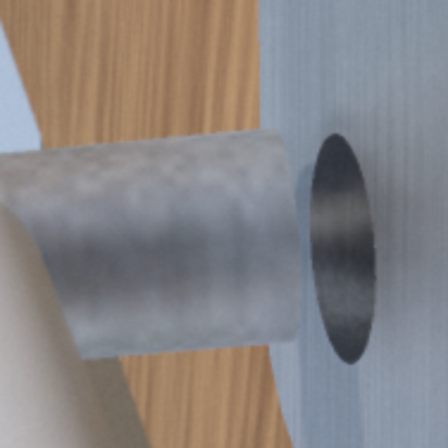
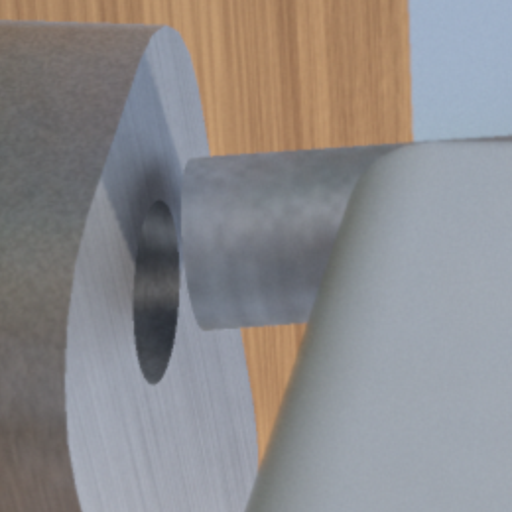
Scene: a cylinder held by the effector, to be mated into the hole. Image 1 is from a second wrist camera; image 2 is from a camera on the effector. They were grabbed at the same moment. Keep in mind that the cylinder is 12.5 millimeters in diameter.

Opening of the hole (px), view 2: (157, 292)
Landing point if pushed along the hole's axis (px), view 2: (170, 243)
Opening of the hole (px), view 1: (341, 249)
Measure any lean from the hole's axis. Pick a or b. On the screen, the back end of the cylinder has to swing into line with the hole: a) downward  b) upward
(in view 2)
a
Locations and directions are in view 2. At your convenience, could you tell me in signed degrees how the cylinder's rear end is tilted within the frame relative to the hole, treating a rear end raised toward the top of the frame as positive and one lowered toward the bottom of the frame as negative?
+6°
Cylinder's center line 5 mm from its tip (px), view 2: (269, 239)
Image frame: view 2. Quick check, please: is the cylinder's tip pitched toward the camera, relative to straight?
Yes
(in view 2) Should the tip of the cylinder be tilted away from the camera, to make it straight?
Yes
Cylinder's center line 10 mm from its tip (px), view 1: (106, 250)
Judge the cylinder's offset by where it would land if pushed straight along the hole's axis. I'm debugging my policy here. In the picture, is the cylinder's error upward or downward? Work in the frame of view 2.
Upward
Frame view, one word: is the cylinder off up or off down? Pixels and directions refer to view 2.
up
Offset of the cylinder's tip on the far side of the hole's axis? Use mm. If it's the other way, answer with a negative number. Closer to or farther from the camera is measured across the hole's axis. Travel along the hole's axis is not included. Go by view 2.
3.3
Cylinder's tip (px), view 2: (198, 244)
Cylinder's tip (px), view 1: (282, 235)
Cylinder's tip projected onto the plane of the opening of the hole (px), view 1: (317, 232)
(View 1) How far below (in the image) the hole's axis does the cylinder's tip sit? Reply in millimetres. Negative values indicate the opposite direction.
-1.0
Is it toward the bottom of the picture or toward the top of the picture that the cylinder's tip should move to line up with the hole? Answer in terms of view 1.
Down
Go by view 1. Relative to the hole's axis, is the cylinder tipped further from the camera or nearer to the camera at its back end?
Further
